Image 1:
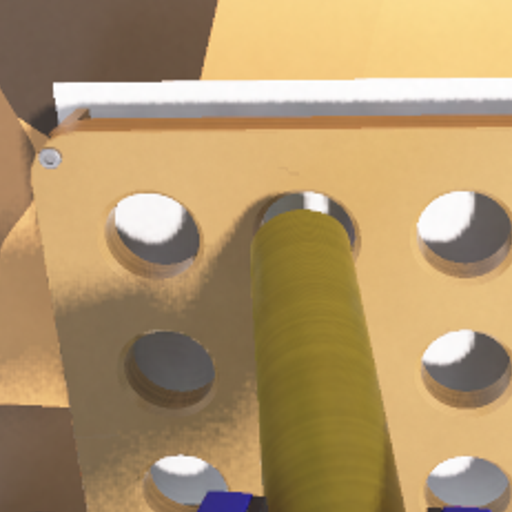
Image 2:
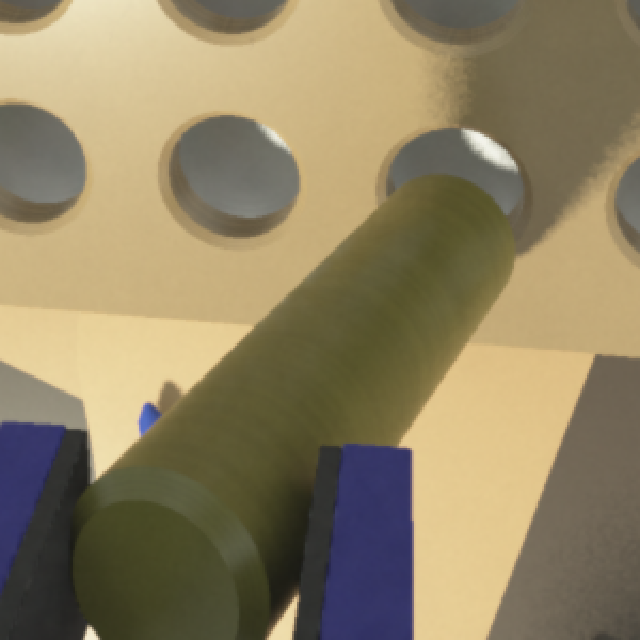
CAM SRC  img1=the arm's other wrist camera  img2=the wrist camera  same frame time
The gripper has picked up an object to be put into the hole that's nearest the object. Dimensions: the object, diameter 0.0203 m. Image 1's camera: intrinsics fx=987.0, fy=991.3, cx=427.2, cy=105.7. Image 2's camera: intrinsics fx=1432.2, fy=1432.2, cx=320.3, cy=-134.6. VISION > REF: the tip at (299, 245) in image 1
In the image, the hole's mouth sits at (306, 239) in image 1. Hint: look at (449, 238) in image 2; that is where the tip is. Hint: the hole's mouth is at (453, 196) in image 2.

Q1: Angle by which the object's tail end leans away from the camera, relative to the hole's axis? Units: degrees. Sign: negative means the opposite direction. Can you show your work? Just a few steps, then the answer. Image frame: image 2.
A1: Tip at (449, 238)
50 mm back along its center line: (318, 394)
If it were straight, that would be at (414, 467)
The difference has a component of 42.8 px toward the camera
At about 7.74 px/mm, that's 42.8 / 7.74 = 5.5 mm
Its tail end leans asin(5.5 / 50) = 6° that way, so its tip points away from the camera
=> -6

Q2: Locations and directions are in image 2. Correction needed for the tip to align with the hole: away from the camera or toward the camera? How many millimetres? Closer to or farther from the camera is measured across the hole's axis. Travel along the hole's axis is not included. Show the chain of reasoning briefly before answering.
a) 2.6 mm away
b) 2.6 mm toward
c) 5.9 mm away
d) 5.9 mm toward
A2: Image 2: tip at (449, 238), hole at (453, 196)
Image 1: tip at (299, 245), hole at (306, 239)
Let g be the gap along the axis, d the offset away from image 2's camera, and s the offset to the right in image 2
s ≈ 0.4 mm
In image 2 it looks 6.0 mm out along the axis: 0.47 g + 0.88 d = 6.0
In image 1 it looks 1.7 mm out along the axis: 0.48 g - 0.86 d + 0.18 s = 1.7
Solving: g = 8.0 mm, d = 2.6 mm
=> b

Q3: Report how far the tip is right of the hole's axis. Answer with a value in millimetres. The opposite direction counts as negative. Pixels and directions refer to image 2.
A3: +0.4
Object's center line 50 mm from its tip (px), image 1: (323, 426)
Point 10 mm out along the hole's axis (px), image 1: (299, 262)
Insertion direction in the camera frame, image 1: [0.03, -0.34, 0.94]
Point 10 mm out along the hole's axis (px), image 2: (448, 229)
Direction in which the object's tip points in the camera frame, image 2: [0.37, -0.11, 0.92]
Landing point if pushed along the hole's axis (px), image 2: (453, 211)
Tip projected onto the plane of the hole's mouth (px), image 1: (305, 228)

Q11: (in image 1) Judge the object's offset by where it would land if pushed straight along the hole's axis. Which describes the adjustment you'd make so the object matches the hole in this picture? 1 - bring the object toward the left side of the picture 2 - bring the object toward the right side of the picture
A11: 2

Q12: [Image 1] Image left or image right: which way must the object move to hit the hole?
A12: Image right
